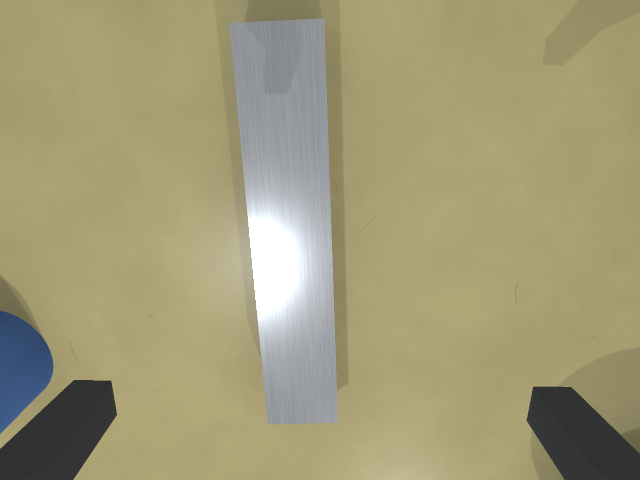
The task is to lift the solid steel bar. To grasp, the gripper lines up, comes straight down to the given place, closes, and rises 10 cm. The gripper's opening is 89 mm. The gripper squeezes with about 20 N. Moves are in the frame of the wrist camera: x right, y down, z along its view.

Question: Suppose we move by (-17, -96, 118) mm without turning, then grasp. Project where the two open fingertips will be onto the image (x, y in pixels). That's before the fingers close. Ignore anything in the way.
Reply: (196, 115) and (375, 117)

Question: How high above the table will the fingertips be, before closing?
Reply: 16 mm

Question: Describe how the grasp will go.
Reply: It swings in the fingers, since they grip too far from its center of mass.

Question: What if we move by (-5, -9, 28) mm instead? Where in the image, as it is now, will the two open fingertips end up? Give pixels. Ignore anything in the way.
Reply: (143, 328) and (461, 332)

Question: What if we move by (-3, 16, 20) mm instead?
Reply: (140, 431) and (480, 436)

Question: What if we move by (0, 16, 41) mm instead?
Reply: (178, 401) and (464, 405)
